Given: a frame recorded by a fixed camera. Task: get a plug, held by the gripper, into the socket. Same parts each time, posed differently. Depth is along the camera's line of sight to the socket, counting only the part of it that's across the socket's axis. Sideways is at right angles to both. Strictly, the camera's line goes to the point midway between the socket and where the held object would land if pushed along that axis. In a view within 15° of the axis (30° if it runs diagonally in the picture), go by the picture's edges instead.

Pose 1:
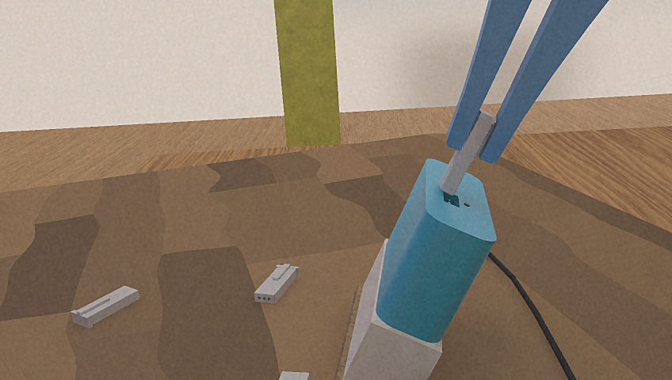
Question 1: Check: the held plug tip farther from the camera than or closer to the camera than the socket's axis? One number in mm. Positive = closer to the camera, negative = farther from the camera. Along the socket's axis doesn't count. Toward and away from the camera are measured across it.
-5
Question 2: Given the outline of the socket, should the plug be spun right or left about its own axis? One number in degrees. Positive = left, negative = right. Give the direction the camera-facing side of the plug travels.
0.0
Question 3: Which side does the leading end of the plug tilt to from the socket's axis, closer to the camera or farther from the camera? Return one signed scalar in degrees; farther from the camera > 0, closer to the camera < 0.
-4.9
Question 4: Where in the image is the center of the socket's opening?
(451, 198)

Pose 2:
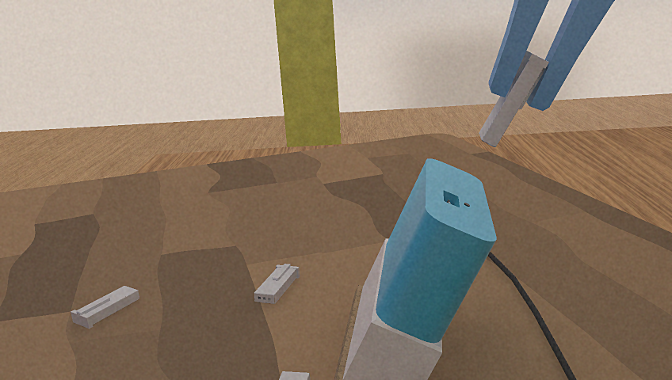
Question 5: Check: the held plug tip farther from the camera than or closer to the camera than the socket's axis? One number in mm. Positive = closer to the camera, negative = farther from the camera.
5
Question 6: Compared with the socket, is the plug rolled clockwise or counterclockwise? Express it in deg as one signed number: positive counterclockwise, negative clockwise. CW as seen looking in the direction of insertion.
0.0
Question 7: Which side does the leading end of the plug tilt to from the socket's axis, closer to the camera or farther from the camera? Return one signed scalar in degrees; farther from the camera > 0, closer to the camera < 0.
-1.7
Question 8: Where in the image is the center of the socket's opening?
(451, 198)

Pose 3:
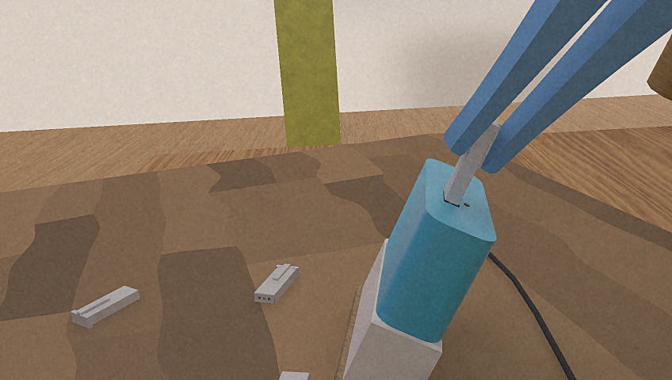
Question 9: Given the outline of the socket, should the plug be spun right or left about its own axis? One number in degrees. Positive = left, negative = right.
0.0
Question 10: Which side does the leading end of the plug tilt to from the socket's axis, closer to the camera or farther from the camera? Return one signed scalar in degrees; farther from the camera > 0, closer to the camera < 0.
0.0
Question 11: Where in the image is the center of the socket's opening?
(451, 198)

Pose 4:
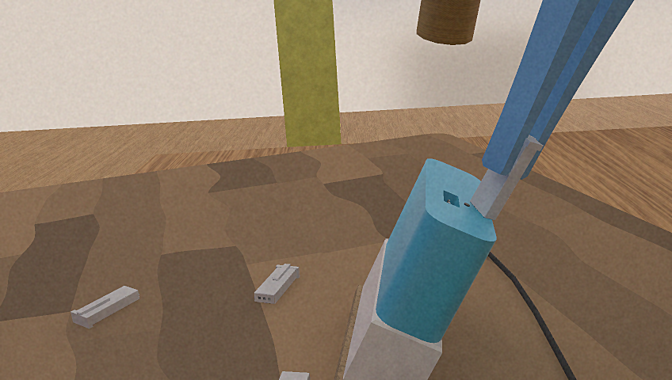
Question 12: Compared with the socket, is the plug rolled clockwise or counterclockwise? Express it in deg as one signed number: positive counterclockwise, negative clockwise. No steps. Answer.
27.9
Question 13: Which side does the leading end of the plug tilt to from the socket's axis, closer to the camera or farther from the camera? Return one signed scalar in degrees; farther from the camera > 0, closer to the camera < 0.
1.4
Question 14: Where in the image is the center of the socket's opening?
(451, 198)

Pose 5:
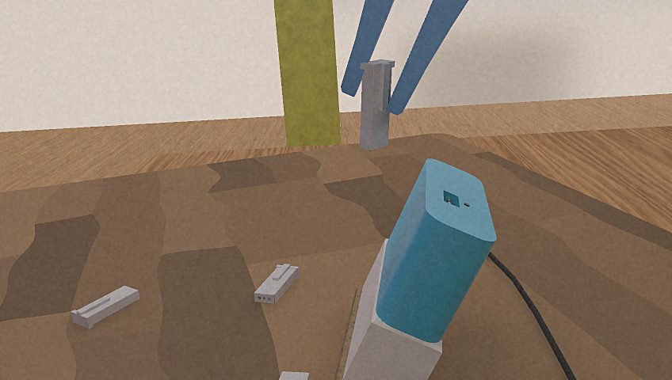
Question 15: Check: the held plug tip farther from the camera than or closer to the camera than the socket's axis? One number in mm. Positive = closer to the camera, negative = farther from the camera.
-5
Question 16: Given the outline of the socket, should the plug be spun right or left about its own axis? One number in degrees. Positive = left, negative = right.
-31.6
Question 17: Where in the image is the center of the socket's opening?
(451, 198)

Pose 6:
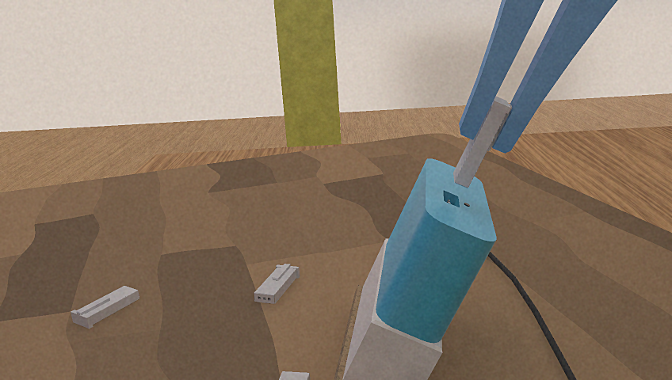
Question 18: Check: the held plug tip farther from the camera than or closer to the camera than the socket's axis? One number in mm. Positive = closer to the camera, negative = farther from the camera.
0
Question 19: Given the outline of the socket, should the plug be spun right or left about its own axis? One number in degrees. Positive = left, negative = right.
0.0
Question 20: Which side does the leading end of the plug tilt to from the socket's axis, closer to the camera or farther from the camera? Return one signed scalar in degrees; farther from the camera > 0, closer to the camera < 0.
0.0
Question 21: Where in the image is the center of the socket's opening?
(451, 198)

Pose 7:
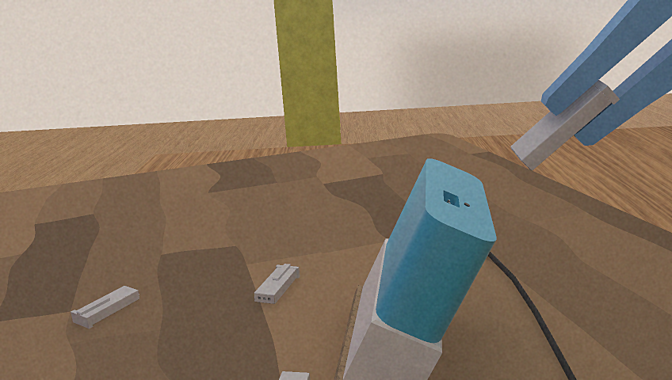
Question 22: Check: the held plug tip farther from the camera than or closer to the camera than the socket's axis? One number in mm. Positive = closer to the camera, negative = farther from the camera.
20
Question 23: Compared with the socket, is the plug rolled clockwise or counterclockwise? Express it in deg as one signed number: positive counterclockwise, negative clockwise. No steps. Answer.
13.0
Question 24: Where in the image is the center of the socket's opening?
(451, 198)

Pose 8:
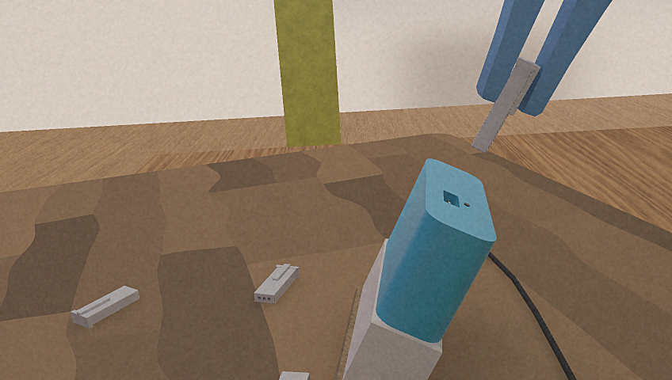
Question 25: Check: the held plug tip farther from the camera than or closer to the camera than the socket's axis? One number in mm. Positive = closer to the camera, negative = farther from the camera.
8
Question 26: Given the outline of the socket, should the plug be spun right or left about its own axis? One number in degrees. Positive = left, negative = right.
-13.5
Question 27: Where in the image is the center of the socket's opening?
(451, 198)
